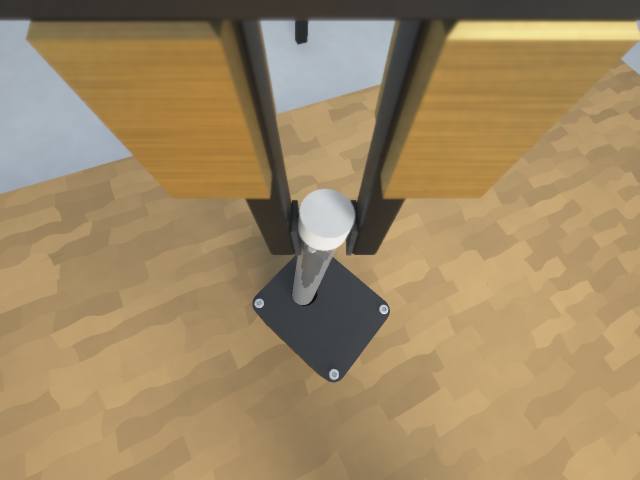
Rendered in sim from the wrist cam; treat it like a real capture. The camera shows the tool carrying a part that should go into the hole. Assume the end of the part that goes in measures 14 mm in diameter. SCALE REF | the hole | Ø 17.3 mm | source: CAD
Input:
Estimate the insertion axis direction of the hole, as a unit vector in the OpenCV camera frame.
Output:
[-0.08, 0.38, 0.92]

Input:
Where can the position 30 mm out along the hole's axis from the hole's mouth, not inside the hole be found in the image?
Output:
[306, 281]

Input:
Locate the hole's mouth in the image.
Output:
[304, 292]

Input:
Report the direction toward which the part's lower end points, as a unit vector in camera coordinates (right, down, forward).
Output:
[-0.12, 0.40, 0.91]

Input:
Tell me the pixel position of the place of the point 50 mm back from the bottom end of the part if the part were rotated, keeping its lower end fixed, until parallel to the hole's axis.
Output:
[305, 273]

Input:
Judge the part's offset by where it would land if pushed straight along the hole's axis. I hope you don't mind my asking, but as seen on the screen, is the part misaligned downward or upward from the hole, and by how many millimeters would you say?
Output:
Downward, 1.6 mm

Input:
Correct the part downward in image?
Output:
No

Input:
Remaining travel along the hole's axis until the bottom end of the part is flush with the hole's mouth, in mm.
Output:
Unclear from nearly end-on: probably 0 to 18 mm. A look from the side would help.

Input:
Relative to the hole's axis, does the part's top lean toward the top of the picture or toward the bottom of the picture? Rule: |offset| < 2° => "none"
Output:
none

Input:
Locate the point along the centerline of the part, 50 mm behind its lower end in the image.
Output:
[309, 272]

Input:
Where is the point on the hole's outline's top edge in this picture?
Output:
[304, 280]

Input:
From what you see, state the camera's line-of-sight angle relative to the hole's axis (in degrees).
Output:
12°

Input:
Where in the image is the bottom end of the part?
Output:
[302, 294]

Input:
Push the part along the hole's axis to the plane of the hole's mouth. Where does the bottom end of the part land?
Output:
[302, 295]

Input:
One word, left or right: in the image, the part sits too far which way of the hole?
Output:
left

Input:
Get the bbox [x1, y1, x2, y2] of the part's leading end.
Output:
[293, 285, 312, 304]
